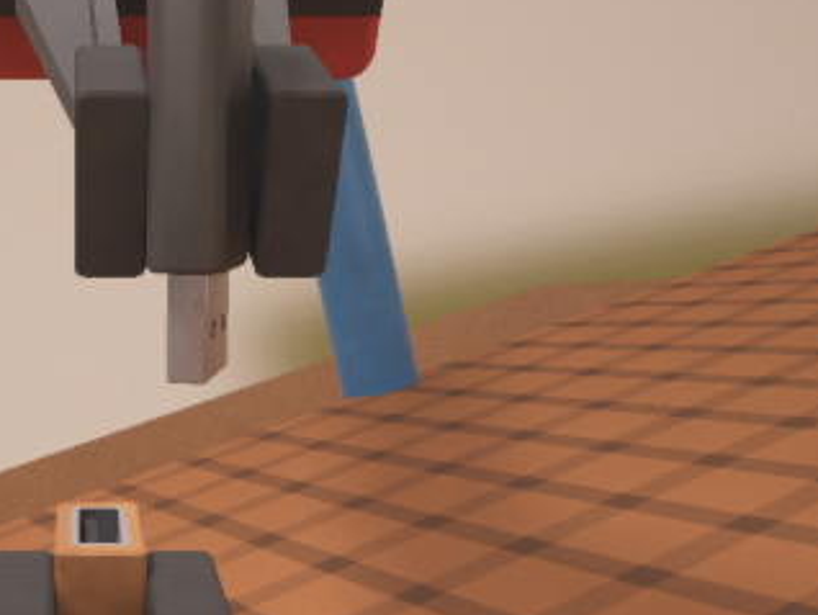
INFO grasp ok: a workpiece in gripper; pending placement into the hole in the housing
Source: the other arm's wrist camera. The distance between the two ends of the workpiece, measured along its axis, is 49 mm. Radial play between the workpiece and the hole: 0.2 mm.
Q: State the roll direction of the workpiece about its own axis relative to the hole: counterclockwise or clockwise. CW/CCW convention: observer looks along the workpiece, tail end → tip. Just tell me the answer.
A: clockwise
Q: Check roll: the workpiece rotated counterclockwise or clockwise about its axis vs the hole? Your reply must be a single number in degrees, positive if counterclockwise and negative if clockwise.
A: -19
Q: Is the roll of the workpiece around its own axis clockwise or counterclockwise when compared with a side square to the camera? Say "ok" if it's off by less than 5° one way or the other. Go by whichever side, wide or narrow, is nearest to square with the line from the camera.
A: clockwise
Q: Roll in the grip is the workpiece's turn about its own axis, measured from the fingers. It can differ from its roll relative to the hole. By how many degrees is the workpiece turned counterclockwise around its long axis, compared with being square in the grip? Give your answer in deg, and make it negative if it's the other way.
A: -19
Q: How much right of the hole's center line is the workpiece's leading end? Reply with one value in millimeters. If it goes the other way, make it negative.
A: +11.0
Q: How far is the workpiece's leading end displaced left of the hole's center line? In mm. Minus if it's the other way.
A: -11.0
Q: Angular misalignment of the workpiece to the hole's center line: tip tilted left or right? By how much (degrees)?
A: 0°
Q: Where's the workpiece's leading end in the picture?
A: (197, 374)
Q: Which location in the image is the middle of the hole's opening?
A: (99, 525)
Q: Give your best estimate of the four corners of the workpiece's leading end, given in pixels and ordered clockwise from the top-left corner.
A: (165, 383), (190, 364), (227, 366), (206, 385)
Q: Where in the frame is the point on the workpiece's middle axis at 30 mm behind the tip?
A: (202, 99)
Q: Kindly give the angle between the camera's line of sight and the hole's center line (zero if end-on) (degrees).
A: 71°
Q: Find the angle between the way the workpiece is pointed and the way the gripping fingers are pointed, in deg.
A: 70°
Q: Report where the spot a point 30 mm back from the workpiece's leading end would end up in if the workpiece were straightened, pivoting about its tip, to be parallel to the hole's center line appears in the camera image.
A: (204, 99)
